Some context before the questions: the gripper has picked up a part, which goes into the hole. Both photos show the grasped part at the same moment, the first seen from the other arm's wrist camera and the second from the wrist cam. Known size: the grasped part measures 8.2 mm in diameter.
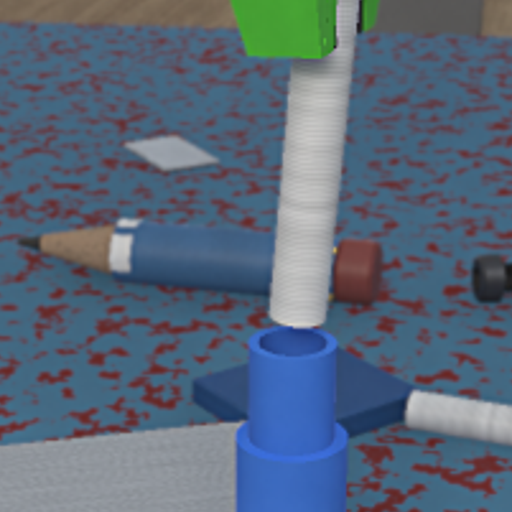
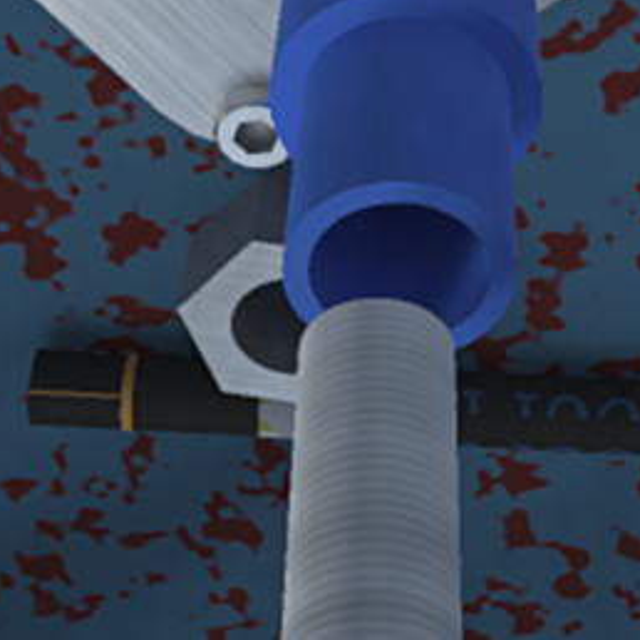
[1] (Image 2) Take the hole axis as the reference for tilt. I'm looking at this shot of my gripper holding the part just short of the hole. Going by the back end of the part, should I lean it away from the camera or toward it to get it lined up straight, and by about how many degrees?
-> Toward the camera, 4°
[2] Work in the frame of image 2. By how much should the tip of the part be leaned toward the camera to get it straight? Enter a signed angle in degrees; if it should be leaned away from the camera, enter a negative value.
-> -4°
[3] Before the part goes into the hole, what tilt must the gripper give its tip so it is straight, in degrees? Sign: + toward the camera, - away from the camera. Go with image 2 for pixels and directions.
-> -4°
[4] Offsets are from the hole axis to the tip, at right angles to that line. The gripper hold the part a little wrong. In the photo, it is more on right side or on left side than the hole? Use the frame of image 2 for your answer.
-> Left side
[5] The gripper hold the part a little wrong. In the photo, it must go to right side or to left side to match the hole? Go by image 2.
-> Right side
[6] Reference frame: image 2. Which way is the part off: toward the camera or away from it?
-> Away from the camera, 1.2 mm.
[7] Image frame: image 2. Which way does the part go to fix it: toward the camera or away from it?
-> Toward the camera, 1.2 mm.
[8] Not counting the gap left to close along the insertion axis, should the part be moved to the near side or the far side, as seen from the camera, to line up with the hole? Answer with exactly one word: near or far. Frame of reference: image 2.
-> near
